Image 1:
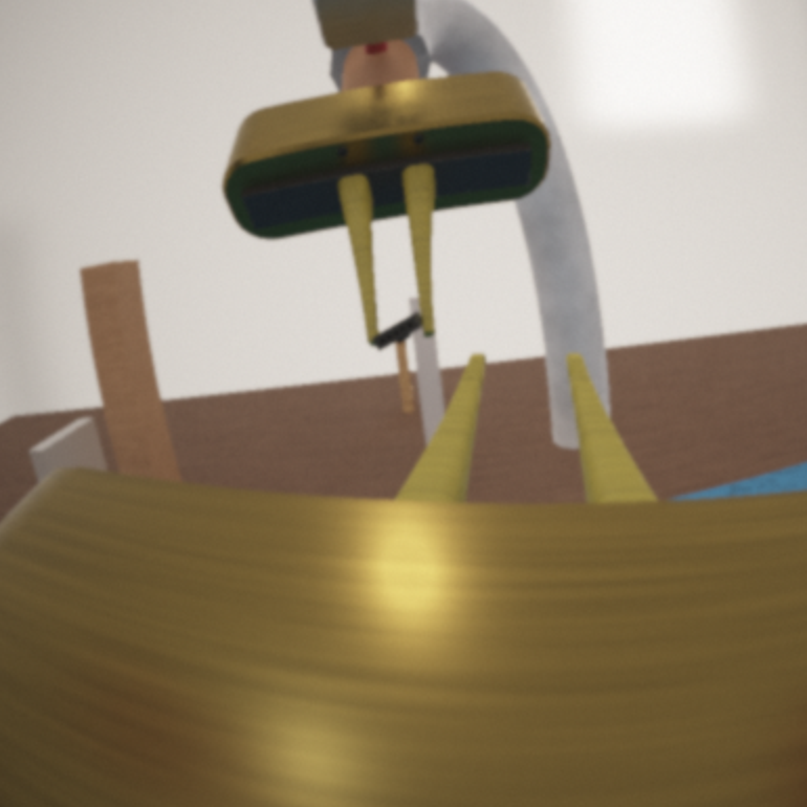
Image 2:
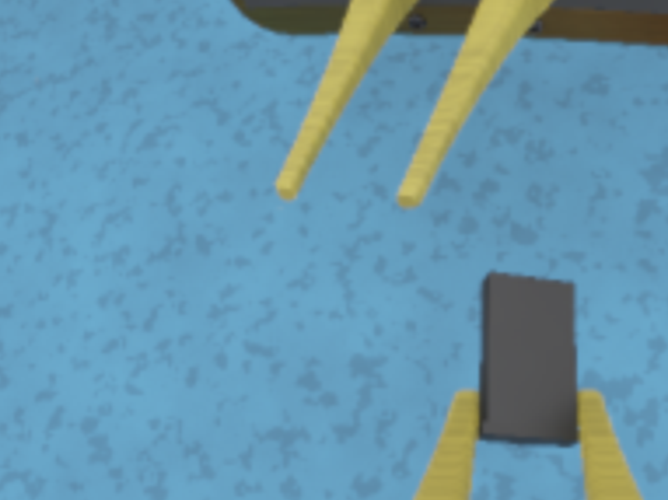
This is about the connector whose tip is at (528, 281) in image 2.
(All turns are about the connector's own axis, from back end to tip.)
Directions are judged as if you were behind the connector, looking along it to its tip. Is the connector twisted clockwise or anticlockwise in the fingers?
Clockwise
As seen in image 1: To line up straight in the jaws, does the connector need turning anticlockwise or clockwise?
Clockwise
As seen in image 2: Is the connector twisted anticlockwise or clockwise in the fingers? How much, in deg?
Clockwise, 20 degrees
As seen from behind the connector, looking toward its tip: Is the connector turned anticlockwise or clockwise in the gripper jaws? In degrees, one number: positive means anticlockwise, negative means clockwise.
-20
